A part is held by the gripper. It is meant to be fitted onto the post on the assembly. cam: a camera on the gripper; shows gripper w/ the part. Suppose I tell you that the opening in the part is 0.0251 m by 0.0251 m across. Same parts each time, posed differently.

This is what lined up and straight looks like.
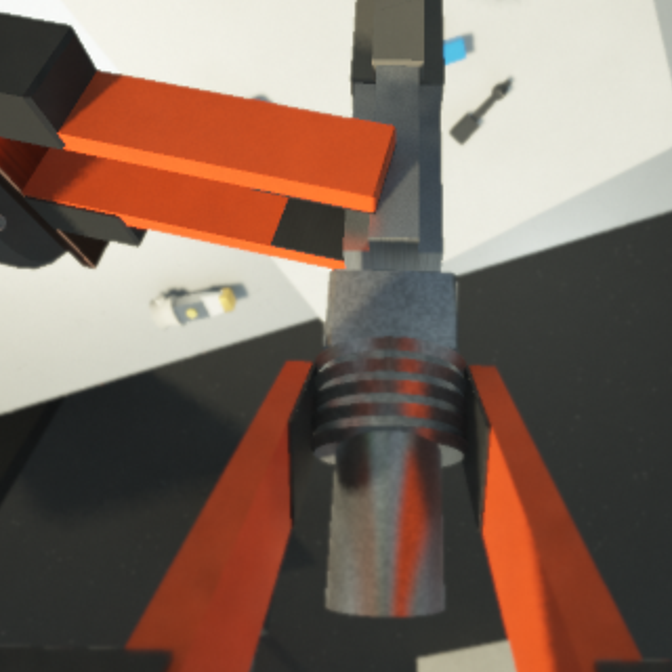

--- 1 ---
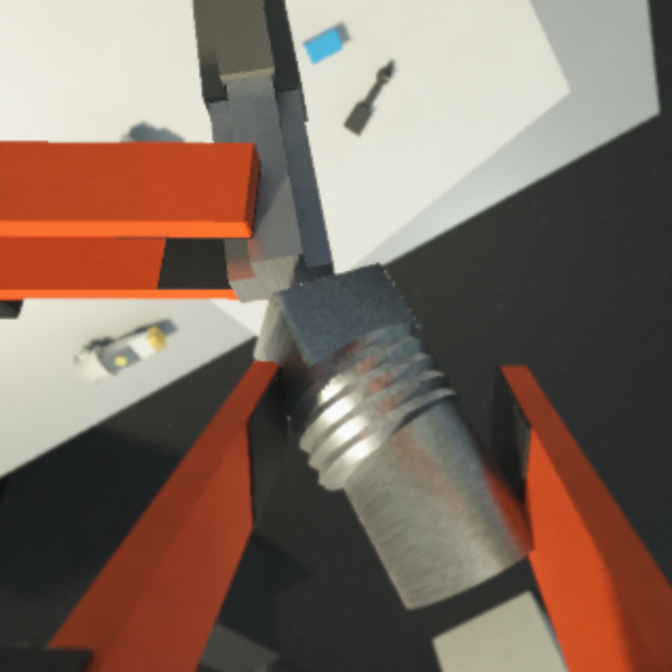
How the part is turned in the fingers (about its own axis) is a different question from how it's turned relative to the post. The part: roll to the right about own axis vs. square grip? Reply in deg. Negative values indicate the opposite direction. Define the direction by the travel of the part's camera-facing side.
22
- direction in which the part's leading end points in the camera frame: [-0.50, -0.80, 0.32]

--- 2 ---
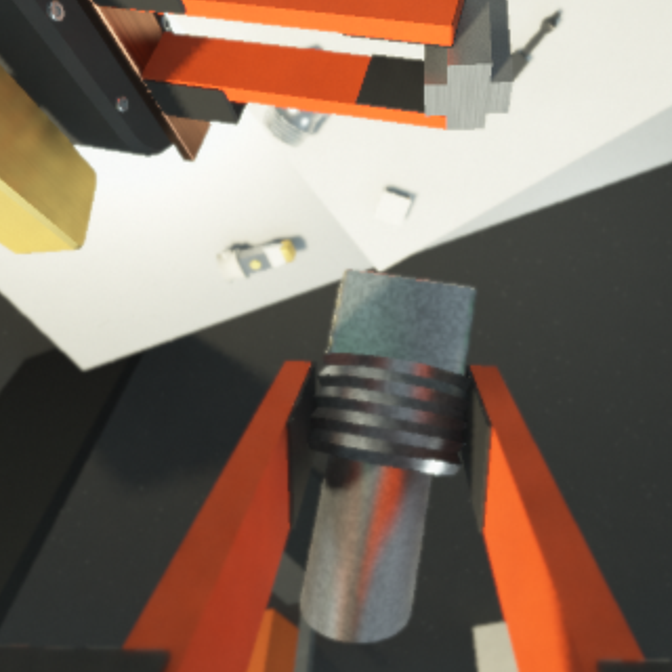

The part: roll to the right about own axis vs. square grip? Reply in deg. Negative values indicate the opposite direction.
-3
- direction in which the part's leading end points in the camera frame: [0.17, -0.96, 0.21]

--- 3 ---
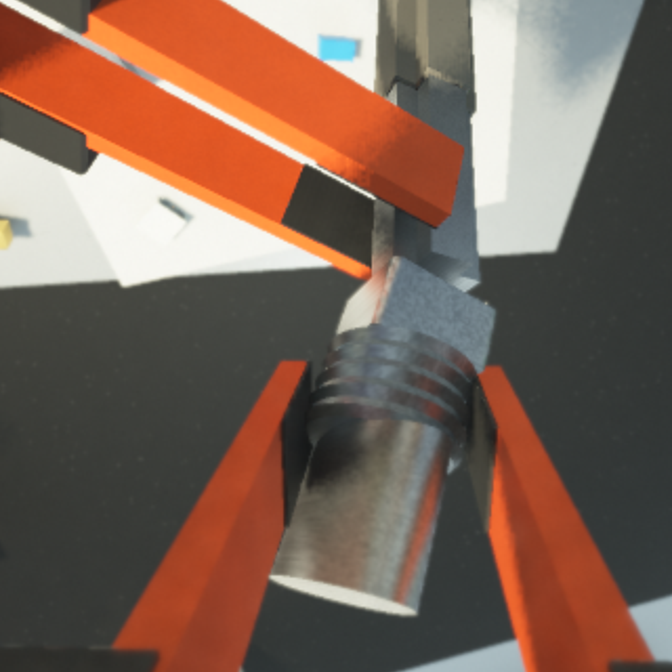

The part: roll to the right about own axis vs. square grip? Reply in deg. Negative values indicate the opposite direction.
28
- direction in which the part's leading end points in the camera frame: [0.26, -0.83, 0.50]

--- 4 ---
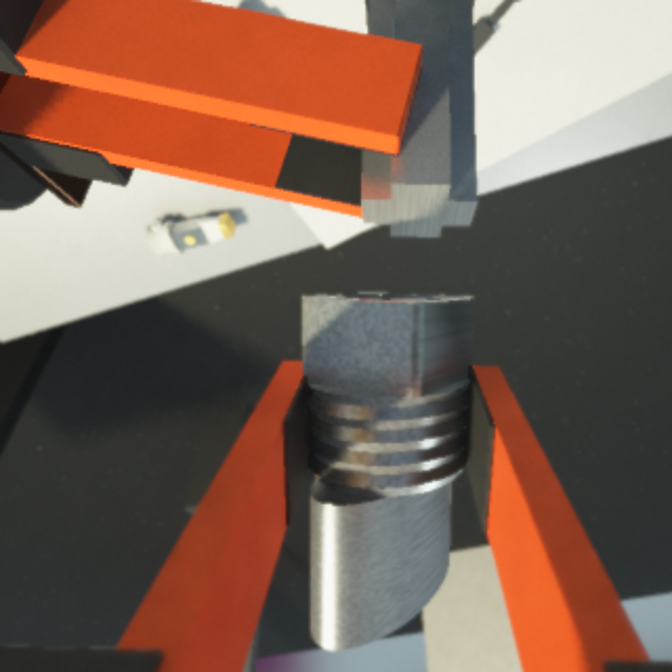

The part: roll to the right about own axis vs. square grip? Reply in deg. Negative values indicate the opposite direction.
-30
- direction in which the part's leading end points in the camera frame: [0.01, -1.00, -0.09]

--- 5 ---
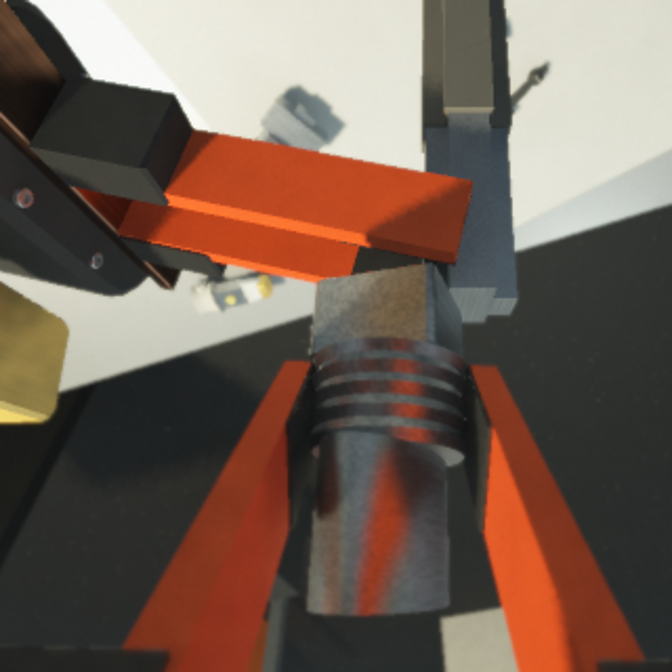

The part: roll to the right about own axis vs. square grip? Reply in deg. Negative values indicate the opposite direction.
-20
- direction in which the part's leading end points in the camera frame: [0.02, -0.91, 0.41]

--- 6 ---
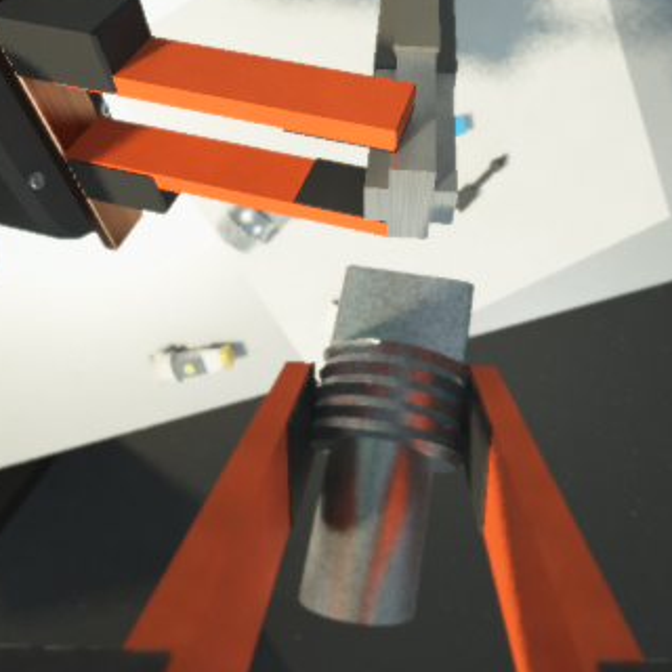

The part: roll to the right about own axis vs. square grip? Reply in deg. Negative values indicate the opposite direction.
-1
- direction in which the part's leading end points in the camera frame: [0.16, -0.92, 0.35]

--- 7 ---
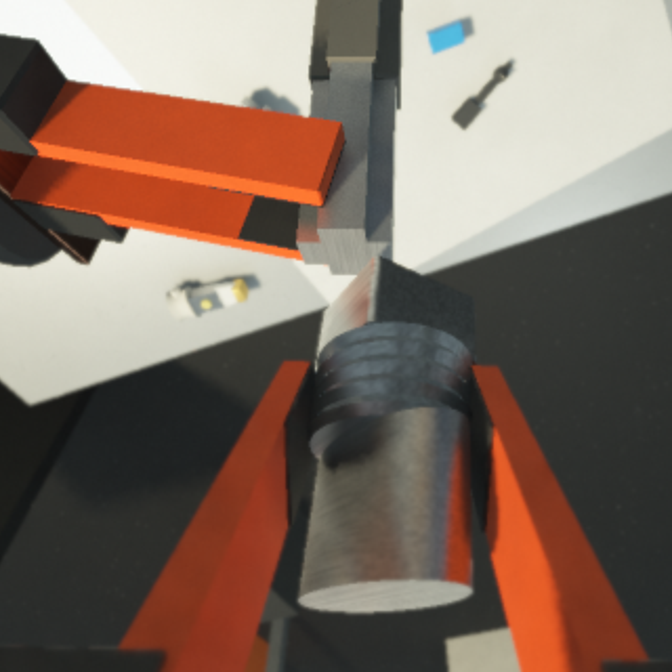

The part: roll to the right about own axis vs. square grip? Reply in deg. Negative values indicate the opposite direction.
30
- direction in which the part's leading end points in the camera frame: [0.07, -0.82, 0.57]
